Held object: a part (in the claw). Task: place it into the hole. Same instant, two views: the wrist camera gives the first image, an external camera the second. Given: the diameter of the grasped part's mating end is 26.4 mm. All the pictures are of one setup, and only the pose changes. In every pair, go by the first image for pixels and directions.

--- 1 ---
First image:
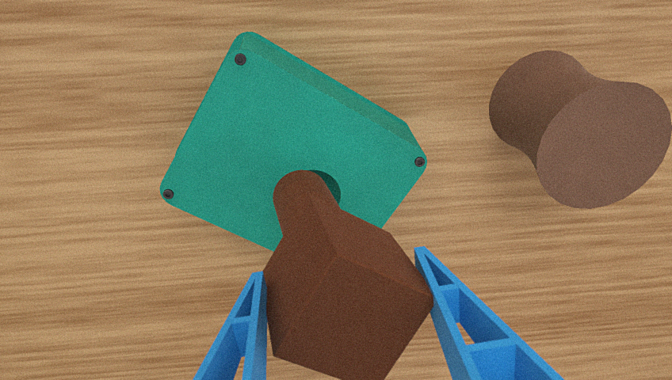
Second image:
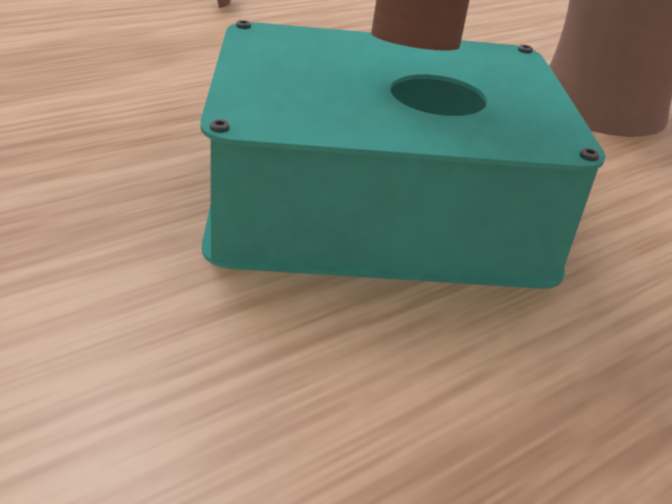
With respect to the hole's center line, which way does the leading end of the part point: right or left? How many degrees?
Left, 7.8°

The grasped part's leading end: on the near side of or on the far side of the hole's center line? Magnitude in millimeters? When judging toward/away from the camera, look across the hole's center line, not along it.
Near side, 8 mm

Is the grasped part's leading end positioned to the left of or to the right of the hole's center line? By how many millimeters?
Left, 5 mm

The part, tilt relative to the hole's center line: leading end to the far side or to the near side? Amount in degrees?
Far side, 6.9°

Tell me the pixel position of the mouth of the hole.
(311, 196)

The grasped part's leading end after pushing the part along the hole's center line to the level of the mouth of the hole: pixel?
(300, 182)

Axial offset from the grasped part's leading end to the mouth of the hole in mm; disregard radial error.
15 mm

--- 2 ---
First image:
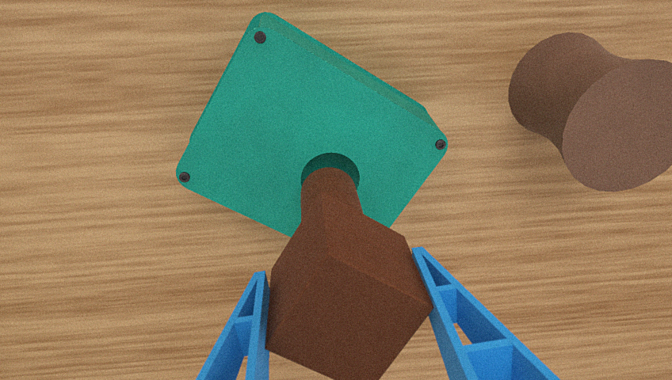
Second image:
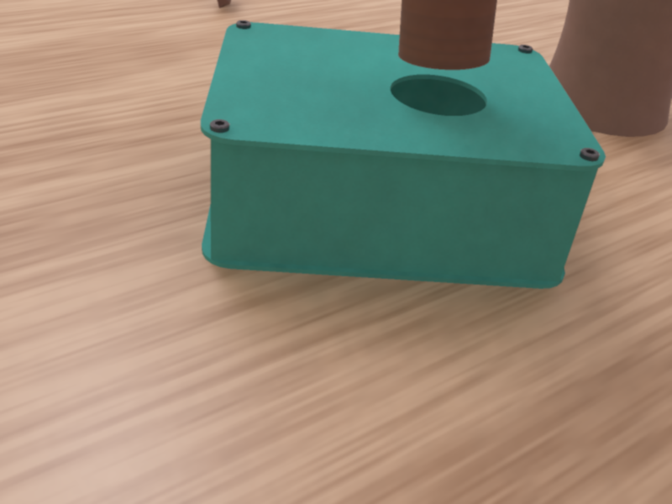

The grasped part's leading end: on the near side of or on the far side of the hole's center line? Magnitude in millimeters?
Far side, 1 mm

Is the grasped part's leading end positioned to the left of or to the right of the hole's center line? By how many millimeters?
Left, 2 mm

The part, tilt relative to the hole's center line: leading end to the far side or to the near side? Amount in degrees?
Far side, 6.9°

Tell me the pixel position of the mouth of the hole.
(330, 179)

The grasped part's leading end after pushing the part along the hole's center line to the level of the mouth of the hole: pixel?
(326, 182)

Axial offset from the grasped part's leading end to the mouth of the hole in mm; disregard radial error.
13 mm

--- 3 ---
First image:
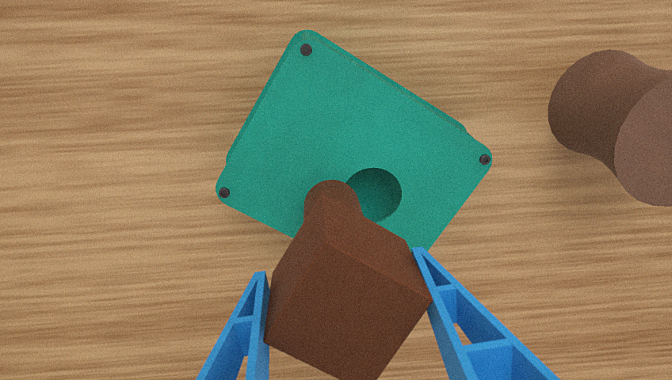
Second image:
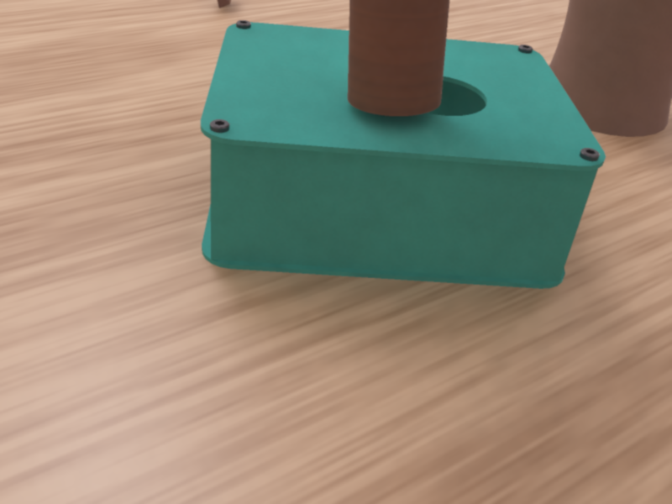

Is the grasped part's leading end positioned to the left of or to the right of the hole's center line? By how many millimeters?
Left, 20 mm

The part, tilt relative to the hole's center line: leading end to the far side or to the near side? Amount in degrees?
Far side, 7.0°

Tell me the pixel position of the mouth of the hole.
(371, 196)

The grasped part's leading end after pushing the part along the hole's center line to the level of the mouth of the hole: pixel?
(331, 203)

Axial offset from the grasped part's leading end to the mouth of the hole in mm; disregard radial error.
3 mm

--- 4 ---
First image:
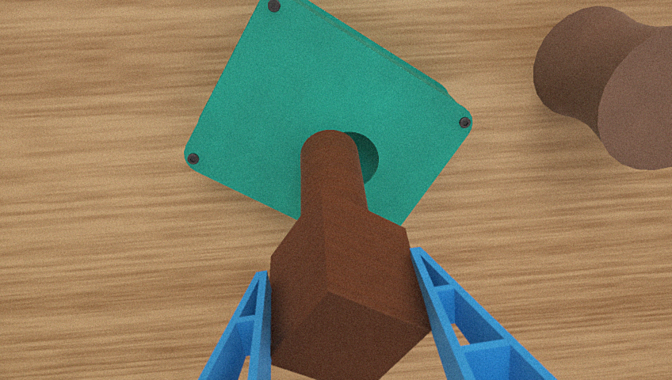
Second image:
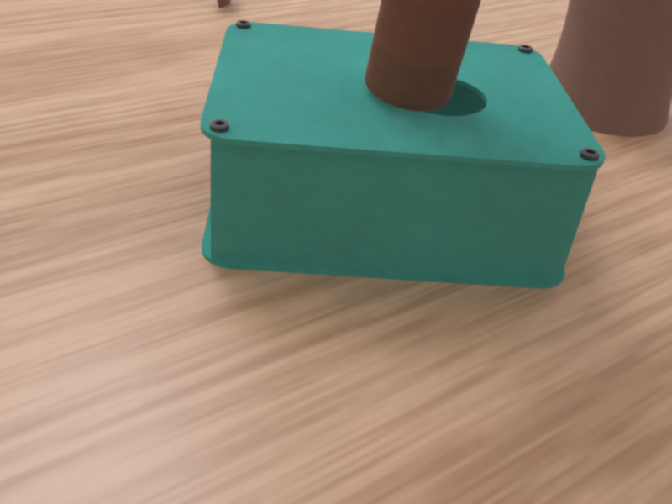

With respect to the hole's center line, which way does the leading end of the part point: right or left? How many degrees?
Right, 3.0°

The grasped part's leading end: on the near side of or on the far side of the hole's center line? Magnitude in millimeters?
Near side, 6 mm

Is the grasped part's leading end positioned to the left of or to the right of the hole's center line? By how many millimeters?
Left, 8 mm

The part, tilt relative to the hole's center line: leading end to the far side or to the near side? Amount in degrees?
Near side, 8.5°

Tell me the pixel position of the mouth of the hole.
(347, 161)

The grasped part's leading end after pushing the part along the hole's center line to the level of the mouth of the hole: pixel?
(329, 153)

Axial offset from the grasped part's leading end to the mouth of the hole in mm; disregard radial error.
2 mm

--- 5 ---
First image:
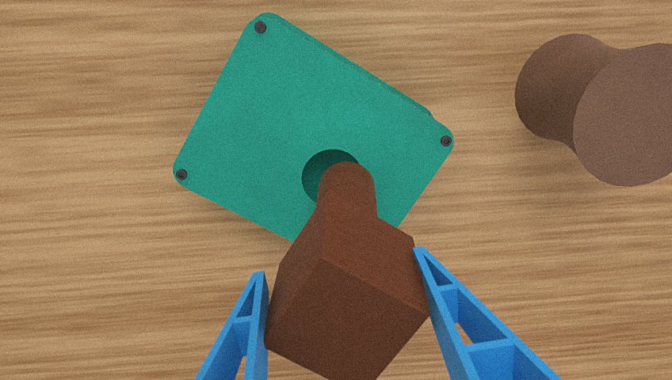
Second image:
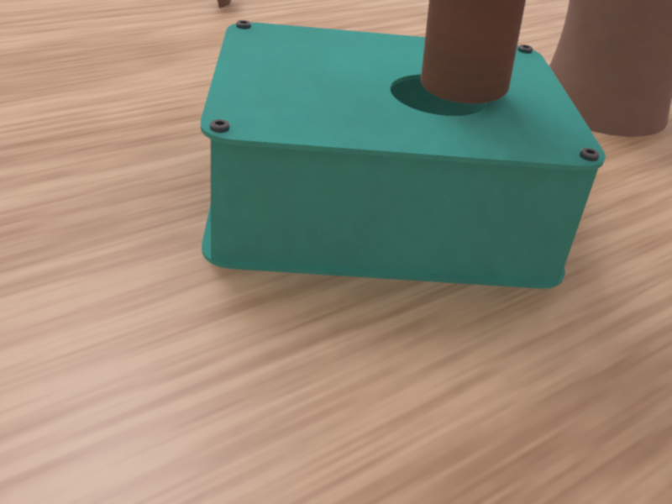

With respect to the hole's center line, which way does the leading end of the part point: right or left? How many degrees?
Right, 5.8°

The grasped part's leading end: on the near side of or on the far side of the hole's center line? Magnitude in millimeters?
Far side, 5 mm

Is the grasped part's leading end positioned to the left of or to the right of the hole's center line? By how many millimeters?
Right, 6 mm

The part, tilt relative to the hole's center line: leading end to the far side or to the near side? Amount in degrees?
0.0°

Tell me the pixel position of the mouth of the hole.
(332, 178)

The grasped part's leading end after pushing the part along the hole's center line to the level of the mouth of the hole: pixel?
(346, 184)

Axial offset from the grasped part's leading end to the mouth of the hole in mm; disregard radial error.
4 mm
